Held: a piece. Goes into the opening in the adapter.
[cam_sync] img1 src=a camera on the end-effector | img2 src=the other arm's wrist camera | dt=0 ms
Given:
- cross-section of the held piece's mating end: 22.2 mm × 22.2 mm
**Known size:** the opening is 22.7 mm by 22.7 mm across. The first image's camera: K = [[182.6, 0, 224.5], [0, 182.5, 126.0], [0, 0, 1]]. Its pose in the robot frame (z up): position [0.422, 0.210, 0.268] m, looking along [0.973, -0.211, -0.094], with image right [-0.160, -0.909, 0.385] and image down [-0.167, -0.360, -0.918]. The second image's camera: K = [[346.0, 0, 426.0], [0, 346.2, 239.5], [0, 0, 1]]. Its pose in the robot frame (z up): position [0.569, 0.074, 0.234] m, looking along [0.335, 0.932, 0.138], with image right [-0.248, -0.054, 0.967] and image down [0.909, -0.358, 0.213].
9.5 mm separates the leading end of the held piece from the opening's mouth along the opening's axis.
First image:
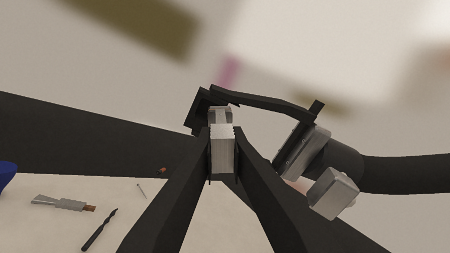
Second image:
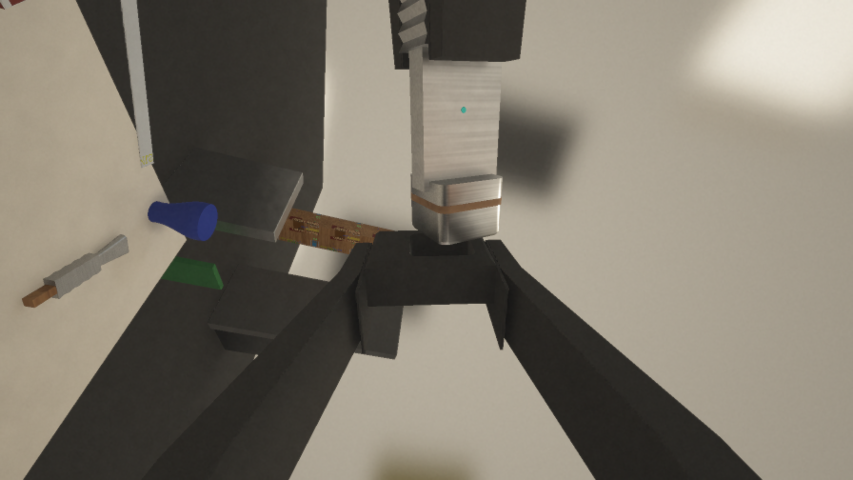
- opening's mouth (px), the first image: (207, 111)
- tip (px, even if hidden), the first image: (219, 116)
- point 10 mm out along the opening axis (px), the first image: (207, 114)
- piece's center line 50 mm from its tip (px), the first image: (221, 140)
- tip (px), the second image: (454, 229)
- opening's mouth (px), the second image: (440, 243)
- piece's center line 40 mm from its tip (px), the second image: (456, 97)
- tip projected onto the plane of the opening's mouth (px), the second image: (453, 256)
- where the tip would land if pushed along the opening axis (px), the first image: (219, 113)
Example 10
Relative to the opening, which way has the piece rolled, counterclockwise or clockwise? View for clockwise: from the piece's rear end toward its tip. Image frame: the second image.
counterclockwise
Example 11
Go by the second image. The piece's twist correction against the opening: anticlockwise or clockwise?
The twist correction is clockwise.
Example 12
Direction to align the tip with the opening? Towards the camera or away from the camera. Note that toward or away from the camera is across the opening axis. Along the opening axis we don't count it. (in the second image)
away
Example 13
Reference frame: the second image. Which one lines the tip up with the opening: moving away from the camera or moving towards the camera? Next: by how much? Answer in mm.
away, 11.6 mm
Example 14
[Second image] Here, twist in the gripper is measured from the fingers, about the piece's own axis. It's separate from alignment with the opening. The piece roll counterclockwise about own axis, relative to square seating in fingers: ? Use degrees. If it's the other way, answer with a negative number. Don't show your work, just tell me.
0
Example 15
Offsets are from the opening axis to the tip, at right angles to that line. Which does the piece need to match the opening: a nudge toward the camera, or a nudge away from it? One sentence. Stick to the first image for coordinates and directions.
It needs a nudge toward the camera.
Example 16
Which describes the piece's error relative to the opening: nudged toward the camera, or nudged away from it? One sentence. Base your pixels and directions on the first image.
It's nudged away from the camera.
